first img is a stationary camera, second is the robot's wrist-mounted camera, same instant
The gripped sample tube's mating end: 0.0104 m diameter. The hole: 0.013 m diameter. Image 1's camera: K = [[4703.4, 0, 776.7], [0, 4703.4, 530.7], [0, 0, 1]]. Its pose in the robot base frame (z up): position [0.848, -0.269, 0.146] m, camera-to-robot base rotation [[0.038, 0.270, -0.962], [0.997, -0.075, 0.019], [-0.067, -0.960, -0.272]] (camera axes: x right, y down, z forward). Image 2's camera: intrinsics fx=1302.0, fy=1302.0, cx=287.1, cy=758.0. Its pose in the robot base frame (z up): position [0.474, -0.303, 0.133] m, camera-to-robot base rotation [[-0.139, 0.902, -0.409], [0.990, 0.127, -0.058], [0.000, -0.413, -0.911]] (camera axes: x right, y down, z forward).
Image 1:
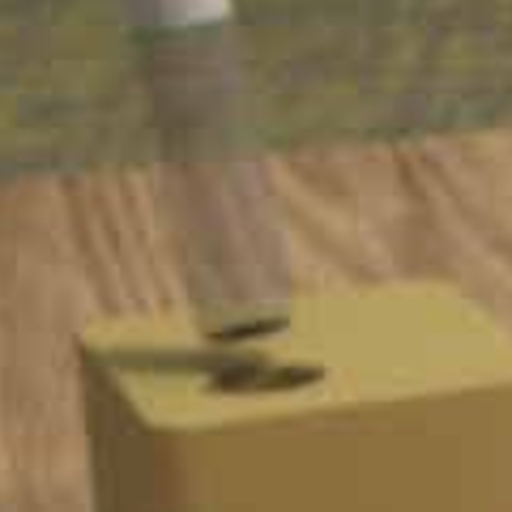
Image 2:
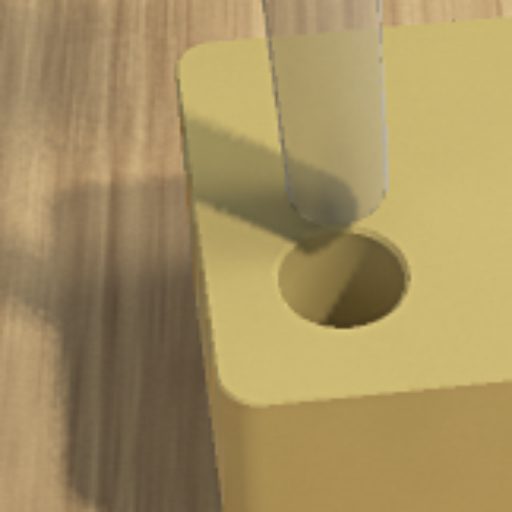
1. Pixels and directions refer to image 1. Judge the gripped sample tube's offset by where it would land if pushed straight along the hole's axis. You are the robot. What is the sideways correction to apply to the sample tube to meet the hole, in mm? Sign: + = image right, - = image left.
+0.7 mm
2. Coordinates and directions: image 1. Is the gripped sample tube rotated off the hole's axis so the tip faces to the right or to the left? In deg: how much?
Right, 6°
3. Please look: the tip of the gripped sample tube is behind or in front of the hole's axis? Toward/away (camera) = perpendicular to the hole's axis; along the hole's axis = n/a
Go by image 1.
Behind
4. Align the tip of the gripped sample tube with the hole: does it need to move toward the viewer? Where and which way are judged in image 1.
Yes
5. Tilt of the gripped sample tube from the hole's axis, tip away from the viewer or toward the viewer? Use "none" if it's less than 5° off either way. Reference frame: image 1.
none
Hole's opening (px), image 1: (260, 378)
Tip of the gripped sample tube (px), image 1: (248, 331)
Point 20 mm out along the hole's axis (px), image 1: (241, 188)
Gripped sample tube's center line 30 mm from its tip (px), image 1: (187, 51)
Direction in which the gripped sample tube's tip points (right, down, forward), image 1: [0.18, 0.95, 0.25]
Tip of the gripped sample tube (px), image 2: (338, 193)
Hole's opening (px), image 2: (341, 275)
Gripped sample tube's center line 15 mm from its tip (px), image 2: (326, 57)
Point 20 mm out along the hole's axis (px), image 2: (350, 104)
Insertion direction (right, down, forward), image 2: [0.00, 0.41, 0.91]
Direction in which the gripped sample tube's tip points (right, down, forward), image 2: [0.11, 0.44, 0.89]
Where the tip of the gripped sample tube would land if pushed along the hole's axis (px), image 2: (337, 219)
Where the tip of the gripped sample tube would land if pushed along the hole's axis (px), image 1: (251, 362)
